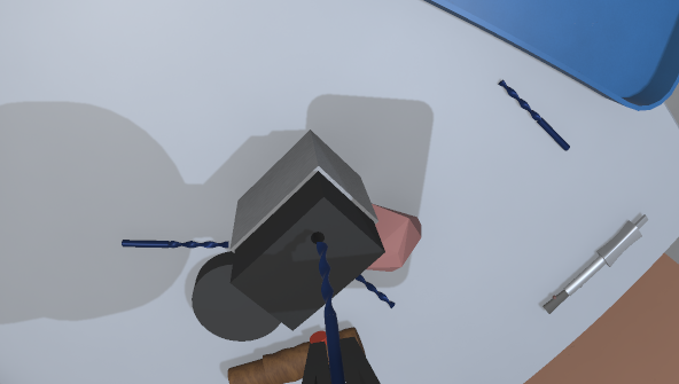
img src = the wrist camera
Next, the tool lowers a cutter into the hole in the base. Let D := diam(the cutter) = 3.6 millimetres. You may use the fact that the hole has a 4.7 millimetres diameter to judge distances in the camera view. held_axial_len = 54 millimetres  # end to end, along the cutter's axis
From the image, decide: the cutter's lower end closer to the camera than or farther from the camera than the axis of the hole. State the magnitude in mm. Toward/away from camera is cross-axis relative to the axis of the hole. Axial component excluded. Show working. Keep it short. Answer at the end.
Leading end at (321, 243), hole at (317, 237)
Gap along the axis ≈ 9.5 mm
Pushed straight in, it lands at (319, 230)
Its miss has a component of 6.8 px closer to the camera
Scale that way ≈ 2.63 px/mm
Offset = 6.8 / 2.63 = 2.6 mm
Final answer: Closer, 2.6 mm

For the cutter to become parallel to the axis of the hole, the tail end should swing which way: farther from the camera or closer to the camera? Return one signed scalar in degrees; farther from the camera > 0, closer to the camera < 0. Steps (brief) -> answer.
Leading end at (321, 243)
50 mm back along its center line: (337, 379)
If it were straight, that would be at (338, 340)
The difference has a component of 45.4 px farther from the camera
At about 2.97 px/mm, that's 45.4 / 2.97 = 15.3 mm
Its tail end leans asin(15.3 / 50) = 18° that way, so its leading end points closer to the camera
Final answer: -18
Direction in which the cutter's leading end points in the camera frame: [-0.05, -0.54, 0.84]
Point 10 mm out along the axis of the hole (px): (319, 252)
